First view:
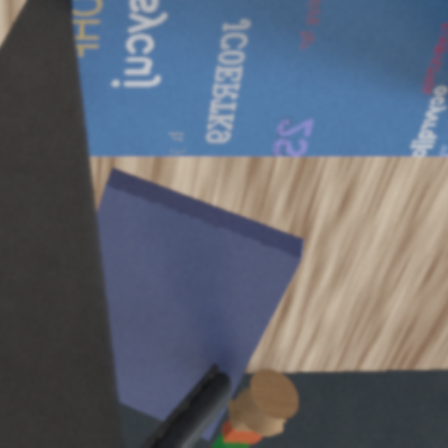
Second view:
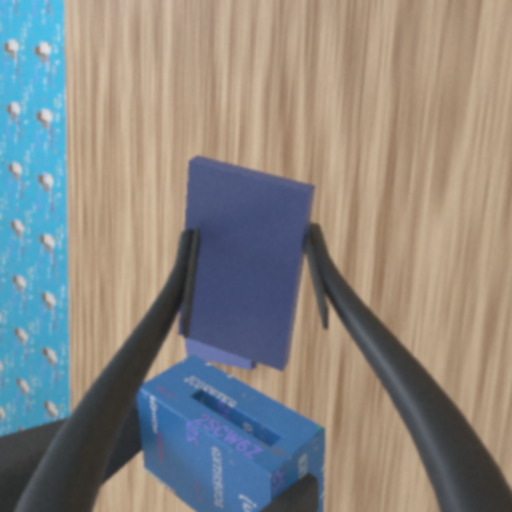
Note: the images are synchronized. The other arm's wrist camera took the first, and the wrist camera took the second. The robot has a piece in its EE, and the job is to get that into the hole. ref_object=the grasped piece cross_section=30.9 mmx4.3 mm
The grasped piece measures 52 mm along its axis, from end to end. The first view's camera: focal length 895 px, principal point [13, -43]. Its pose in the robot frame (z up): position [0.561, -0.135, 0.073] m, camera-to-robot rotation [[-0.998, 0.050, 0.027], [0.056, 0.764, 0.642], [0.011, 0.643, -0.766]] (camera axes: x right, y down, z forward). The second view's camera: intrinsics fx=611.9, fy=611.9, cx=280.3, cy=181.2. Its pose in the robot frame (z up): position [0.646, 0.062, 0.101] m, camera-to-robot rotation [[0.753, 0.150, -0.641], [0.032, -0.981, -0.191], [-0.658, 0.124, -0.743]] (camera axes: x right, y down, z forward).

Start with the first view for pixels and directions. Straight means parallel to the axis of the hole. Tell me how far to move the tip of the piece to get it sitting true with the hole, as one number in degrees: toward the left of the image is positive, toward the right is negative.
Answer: 8.6°
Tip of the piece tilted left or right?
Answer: Right
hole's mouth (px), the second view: [234, 415]
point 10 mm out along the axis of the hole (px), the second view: [233, 385]
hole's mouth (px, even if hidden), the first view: [221, 107]
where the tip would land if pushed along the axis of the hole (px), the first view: [220, 107]
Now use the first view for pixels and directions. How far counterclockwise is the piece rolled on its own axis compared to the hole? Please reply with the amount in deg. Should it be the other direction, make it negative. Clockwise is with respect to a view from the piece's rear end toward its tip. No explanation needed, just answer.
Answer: +20.1
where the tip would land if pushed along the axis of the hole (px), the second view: [234, 414]
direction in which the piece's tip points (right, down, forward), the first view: [0.15, -0.82, -0.55]
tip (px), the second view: [232, 348]
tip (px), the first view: [203, 210]
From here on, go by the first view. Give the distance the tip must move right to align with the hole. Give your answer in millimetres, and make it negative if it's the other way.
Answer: +0.1
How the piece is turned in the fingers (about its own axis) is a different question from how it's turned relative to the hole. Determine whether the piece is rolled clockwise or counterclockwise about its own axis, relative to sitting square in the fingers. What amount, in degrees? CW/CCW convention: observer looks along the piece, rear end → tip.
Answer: clockwise, 24.8 deg
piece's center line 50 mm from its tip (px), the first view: [132, 390]
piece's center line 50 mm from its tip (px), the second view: [250, 179]
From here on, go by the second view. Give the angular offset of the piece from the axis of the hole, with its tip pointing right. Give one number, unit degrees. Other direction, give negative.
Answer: -6.6
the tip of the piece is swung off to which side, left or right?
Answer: left
